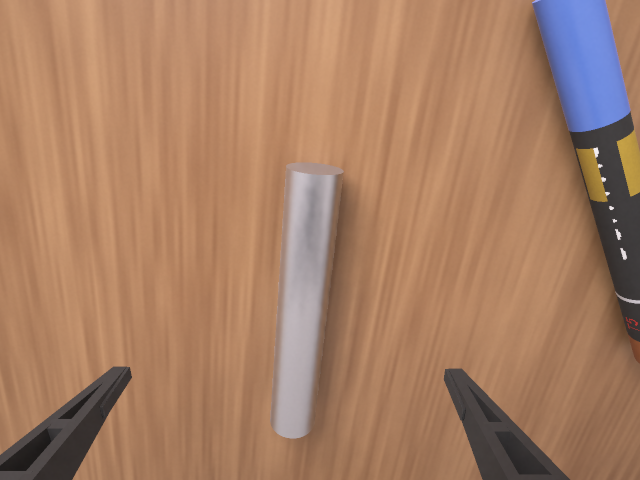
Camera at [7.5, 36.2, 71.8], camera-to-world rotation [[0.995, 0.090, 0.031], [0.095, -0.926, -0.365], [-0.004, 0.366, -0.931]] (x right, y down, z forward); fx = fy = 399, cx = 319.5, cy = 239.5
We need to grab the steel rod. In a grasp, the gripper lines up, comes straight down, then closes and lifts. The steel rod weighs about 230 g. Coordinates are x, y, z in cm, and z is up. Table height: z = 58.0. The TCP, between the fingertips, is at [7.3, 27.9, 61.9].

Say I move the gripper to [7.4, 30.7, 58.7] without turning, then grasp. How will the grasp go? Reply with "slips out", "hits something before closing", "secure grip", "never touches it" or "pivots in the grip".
secure grip

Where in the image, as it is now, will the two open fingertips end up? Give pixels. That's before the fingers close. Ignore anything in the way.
[169, 249] and [439, 250]

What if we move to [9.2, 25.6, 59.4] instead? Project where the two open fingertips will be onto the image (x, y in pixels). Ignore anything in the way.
[215, 379] and [463, 381]

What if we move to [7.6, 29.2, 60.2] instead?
[161, 308] and [449, 310]

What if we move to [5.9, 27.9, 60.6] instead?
[107, 343] and [394, 345]

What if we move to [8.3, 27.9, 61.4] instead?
[170, 365] and [473, 367]

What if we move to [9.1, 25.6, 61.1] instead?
[197, 414] and [474, 416]

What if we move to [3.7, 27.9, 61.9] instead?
[11, 362] and [327, 364]

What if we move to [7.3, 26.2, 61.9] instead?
[135, 412] and [433, 414]
